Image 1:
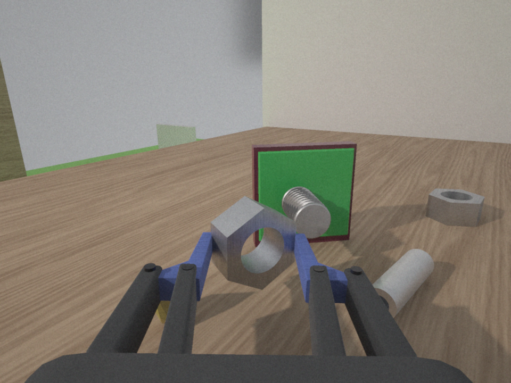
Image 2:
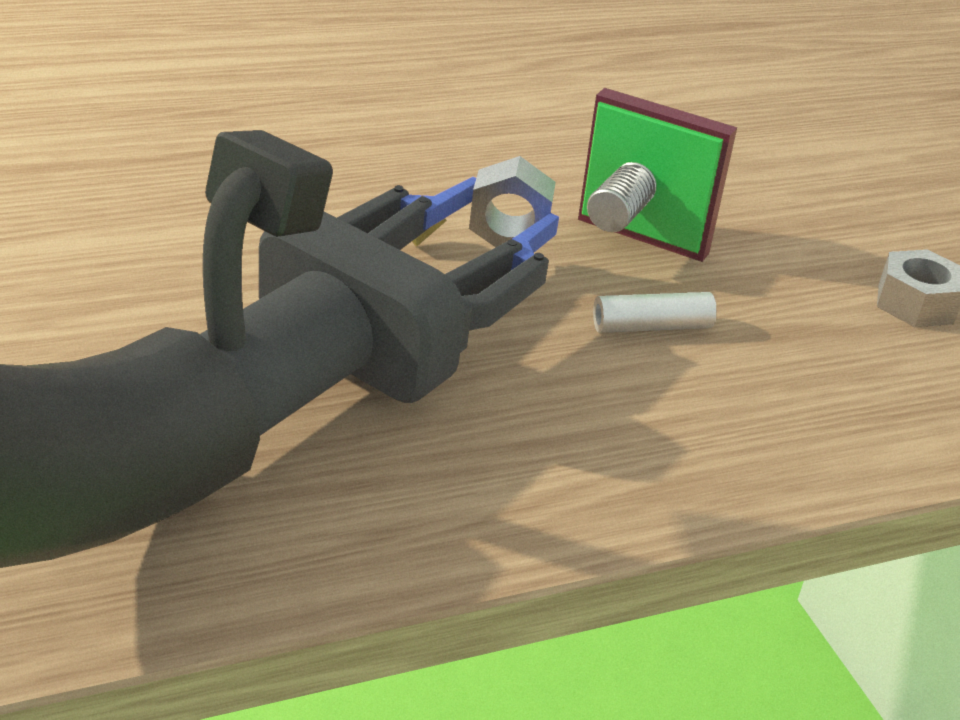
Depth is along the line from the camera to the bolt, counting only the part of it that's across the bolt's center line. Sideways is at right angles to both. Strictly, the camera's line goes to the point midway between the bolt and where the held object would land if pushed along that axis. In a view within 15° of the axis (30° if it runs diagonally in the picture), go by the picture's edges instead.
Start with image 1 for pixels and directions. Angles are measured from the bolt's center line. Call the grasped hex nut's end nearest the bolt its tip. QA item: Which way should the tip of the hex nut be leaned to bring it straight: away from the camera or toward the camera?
The tip should be leaned 10° away from the camera.

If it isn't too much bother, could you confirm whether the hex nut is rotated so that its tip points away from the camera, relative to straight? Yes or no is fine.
No

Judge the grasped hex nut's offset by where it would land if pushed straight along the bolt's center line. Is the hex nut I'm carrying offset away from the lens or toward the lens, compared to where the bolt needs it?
It's offset toward the lens.

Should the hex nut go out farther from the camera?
Yes

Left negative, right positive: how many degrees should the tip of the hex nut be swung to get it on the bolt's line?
19°

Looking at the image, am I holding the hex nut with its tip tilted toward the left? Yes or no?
Yes

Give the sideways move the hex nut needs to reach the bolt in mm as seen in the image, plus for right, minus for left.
+38.2 mm

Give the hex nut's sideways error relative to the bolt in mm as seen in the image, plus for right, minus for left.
-38.2 mm
